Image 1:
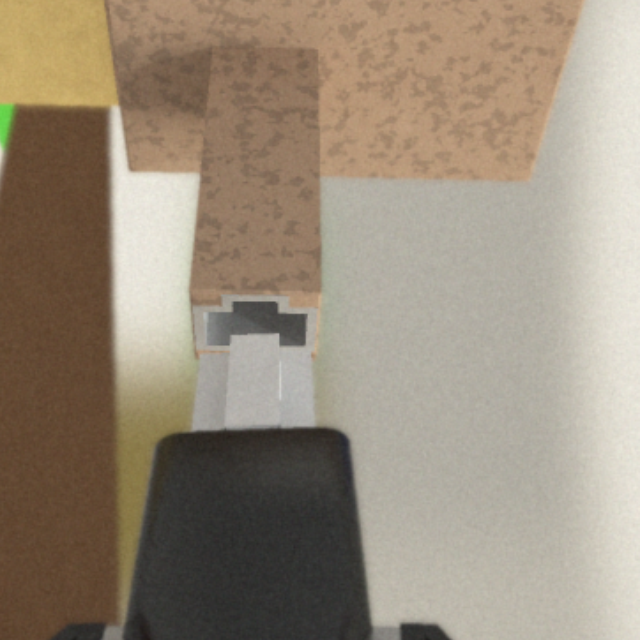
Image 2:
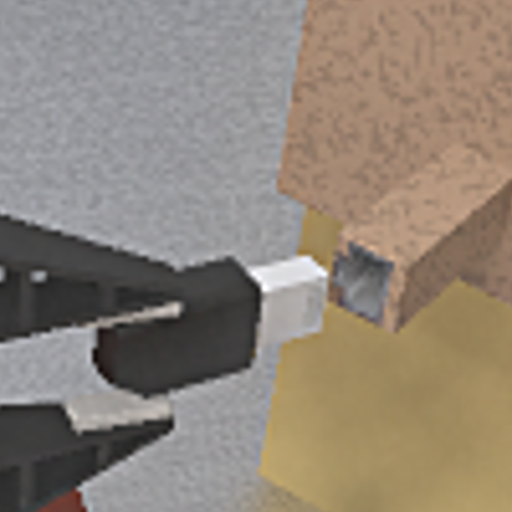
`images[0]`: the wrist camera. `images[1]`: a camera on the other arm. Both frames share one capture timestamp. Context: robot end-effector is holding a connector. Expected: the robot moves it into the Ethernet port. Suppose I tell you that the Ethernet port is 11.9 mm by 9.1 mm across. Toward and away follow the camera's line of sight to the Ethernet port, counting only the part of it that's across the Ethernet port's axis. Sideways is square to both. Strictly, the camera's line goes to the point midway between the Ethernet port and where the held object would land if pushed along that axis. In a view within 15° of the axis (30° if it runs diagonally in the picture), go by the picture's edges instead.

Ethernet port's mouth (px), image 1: (255, 329)
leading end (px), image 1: (256, 376)
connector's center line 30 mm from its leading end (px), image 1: (251, 609)
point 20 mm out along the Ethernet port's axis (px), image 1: (248, 493)
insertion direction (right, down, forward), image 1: [-0.01, -0.73, 0.69]
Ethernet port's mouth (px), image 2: (365, 284)
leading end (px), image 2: (314, 293)
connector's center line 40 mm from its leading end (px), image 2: (108, 348)
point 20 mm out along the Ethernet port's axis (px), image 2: (302, 335)
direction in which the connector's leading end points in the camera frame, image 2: [0.80, -0.18, 0.57]
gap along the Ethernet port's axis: 9.1 mm
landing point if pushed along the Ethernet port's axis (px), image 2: (343, 270)
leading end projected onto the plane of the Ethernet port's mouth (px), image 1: (259, 305)
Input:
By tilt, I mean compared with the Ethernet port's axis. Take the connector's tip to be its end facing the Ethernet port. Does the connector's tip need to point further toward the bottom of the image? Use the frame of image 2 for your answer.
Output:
No
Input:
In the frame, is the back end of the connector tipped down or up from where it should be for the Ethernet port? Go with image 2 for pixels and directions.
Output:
up
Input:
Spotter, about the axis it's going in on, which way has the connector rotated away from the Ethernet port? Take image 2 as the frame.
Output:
Counterclockwise
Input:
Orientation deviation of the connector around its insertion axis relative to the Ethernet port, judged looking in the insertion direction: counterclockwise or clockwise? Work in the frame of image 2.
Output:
counterclockwise
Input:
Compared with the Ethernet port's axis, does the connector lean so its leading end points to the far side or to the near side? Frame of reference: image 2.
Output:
near side
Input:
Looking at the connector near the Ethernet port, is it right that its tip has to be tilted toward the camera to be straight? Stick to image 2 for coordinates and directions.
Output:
No
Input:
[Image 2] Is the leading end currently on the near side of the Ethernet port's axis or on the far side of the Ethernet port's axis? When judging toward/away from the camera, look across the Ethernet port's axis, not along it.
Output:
far side
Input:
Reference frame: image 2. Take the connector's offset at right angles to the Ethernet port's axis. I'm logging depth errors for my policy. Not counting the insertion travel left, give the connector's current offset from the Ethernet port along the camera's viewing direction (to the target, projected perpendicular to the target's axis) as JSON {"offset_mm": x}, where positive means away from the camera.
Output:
{"offset_mm": 2.1}
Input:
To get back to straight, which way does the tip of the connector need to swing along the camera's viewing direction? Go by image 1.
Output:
Toward the camera
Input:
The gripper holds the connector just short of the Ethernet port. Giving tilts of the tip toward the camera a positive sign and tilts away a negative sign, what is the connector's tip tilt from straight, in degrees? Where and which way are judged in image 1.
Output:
-22.6°
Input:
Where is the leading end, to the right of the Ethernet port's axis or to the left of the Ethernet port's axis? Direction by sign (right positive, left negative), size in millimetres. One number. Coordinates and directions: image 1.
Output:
0.4
